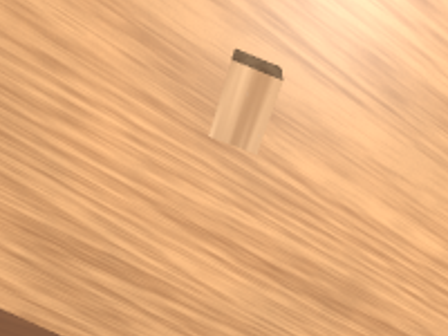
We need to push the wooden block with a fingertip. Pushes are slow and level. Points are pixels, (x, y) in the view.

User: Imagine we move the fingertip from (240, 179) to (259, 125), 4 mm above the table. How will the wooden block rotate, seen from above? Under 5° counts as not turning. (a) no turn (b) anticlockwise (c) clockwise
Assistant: b

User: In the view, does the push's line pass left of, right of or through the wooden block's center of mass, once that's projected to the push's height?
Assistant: Right of it

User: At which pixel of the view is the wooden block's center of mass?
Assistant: (245, 100)
